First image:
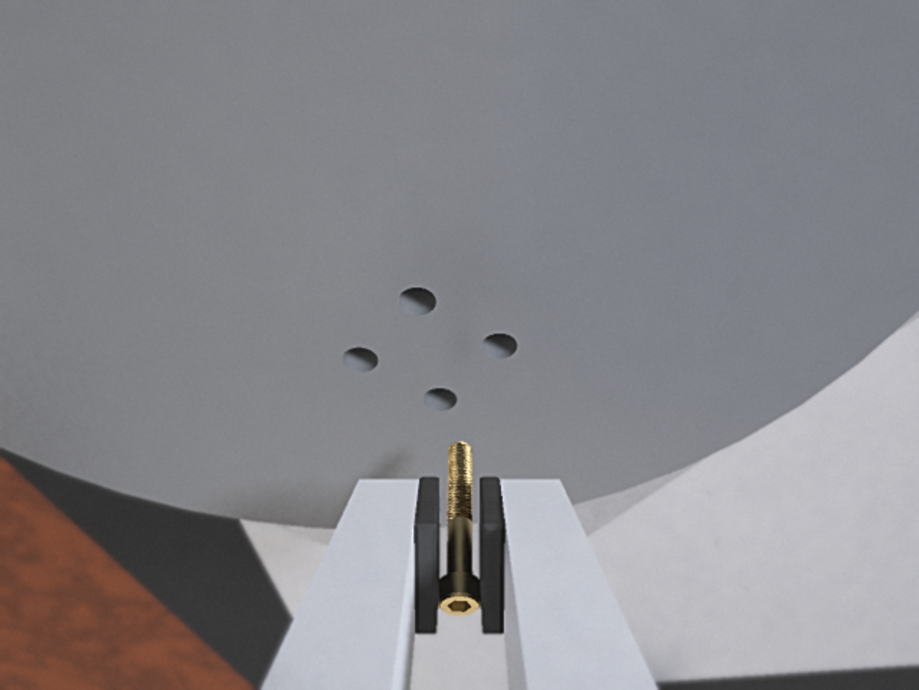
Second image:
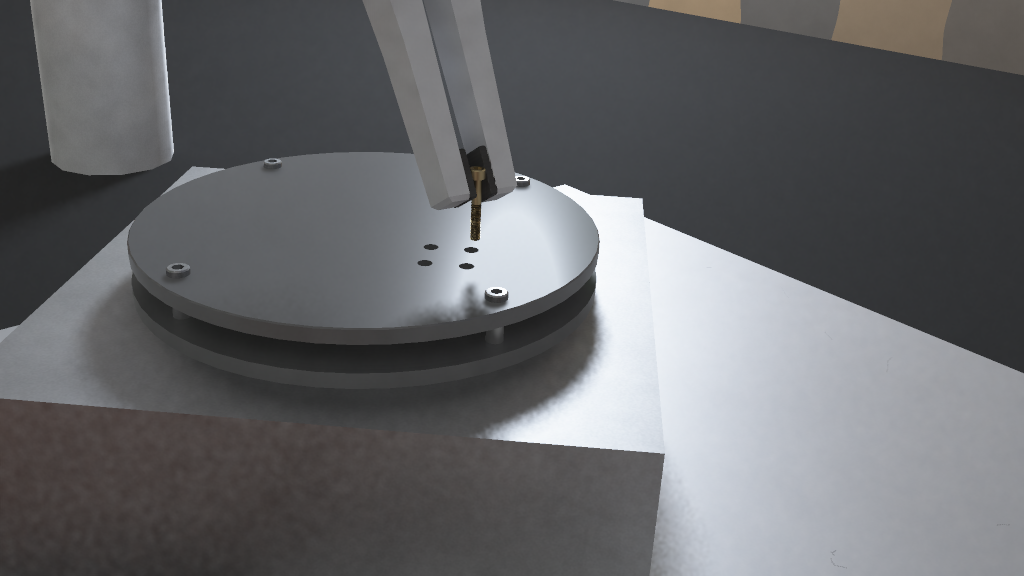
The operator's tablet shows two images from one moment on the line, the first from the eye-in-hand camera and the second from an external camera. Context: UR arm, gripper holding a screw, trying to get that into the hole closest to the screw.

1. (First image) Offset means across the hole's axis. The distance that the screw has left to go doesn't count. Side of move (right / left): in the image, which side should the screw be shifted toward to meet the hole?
Left
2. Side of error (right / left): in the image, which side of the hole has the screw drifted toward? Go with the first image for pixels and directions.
Right
